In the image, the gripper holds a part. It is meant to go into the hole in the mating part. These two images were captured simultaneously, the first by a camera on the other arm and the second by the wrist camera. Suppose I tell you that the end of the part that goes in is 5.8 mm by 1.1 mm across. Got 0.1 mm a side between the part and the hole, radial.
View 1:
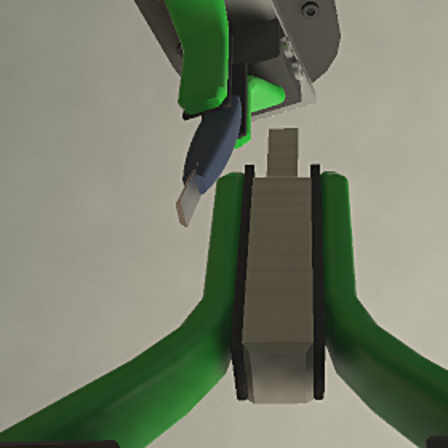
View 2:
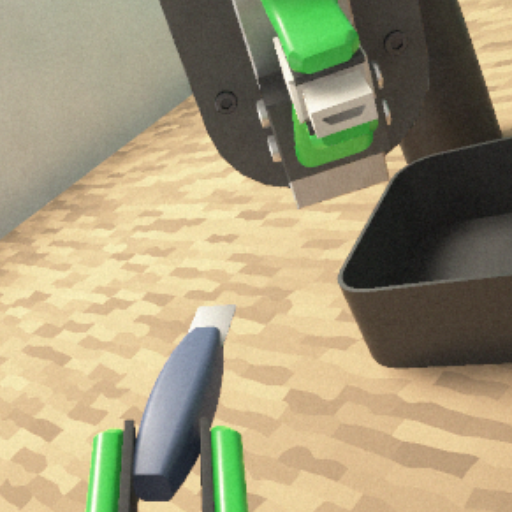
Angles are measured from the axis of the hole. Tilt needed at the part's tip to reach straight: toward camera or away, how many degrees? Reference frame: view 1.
Away, 11°

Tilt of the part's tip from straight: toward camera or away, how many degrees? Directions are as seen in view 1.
Toward, 11°

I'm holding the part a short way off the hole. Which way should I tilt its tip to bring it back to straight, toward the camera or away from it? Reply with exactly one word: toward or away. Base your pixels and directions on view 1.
away

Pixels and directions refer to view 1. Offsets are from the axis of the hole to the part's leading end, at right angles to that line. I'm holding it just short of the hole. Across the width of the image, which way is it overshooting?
To the left.

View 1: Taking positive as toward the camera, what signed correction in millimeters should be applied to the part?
+27 mm

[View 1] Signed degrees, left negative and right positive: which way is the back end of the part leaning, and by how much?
+10°

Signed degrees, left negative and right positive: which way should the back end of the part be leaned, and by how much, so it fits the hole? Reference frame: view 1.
-10°

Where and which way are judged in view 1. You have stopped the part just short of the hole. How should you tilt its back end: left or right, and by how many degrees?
Left, 10°
